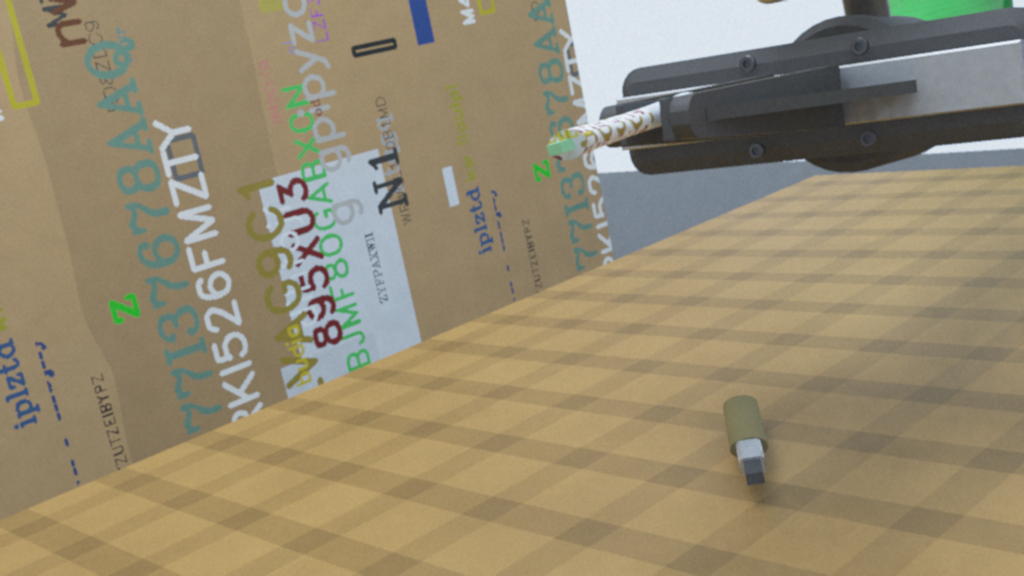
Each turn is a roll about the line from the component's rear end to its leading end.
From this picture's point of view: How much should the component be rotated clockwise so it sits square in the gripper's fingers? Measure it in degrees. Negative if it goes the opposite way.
+7

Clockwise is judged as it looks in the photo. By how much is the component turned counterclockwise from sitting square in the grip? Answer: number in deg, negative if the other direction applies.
+7

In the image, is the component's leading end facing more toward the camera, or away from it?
toward
